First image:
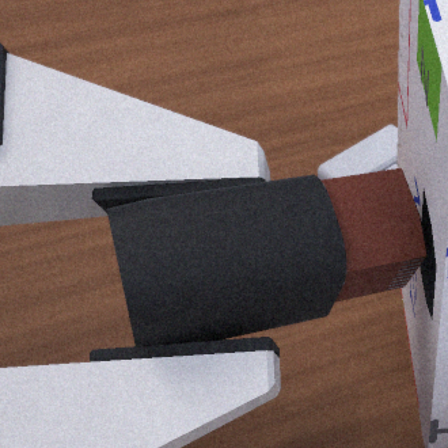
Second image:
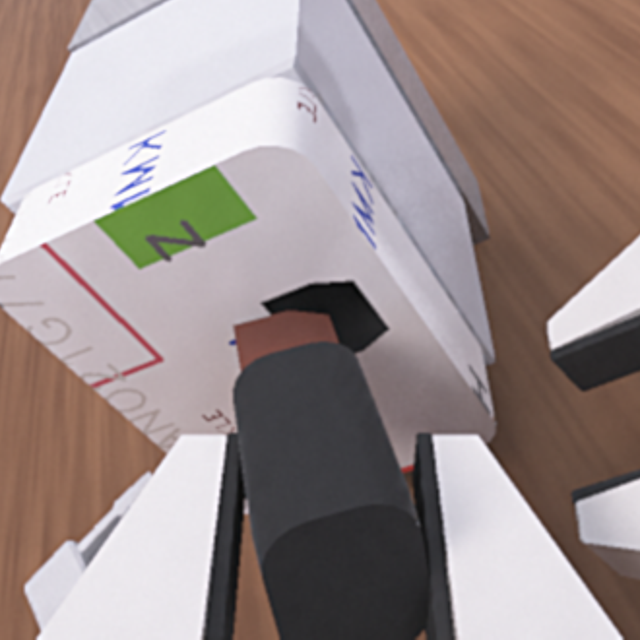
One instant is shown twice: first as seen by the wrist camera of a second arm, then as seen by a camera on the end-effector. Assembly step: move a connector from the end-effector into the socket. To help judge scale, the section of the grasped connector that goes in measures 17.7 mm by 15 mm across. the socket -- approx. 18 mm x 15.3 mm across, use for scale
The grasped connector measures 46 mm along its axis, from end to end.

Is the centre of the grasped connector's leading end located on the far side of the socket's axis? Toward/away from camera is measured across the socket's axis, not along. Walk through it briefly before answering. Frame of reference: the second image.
The second image: tip at (290, 357), socket at (329, 321)
The first image: tip at (402, 233), socket at (427, 259)
Let g be the gap along the axis, d the offset away from the second image's camera, and s the offset to the right in the second image
s ≈ -6.3 mm
In the second image it looks 5.8 mm out along the axis: 0.74 g + 0.68 d + 0.02 s = 5.8
In the first image it looks 4.0 mm out along the axis: 0.99 g + 0.12 d - 0.03 s = 4.0
Solving: g = 3.2 mm, d = 5.2 mm
So: yes

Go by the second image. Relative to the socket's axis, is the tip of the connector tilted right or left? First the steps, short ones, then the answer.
Tip at (290, 357)
30 mm back along its center line: (324, 490)
If it were straight, that would be at (281, 534)
The difference has a component of 42.0 px right
At about 7.63 px/mm, that's 42.0 / 7.63 = 5.5 mm
Its tail end leans asin(5.5 / 30) = 11° that way, so its tip points left
So: left

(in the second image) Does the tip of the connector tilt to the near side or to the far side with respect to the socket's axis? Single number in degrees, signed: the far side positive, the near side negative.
16

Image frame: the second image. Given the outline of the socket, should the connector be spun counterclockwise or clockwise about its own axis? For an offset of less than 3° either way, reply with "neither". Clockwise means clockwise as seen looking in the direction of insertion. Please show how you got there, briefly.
Across its tip, its midline runs from (244, 369) to (334, 346)
Matched to the socket, that would run from (251, 382) to (329, 333)
So it's rolled about 20° clockwise
So: counterclockwise

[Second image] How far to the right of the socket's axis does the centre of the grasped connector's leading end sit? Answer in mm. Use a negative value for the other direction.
-6.3
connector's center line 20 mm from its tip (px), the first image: (289, 254)
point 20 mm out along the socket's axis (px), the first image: (303, 268)
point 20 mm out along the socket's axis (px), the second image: (330, 426)
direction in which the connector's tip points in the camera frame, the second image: [-0.19, -0.37, 0.91]
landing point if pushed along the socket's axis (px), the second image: (290, 342)
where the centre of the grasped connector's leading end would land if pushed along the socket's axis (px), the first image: (420, 231)

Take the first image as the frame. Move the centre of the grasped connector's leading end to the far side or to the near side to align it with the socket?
near side
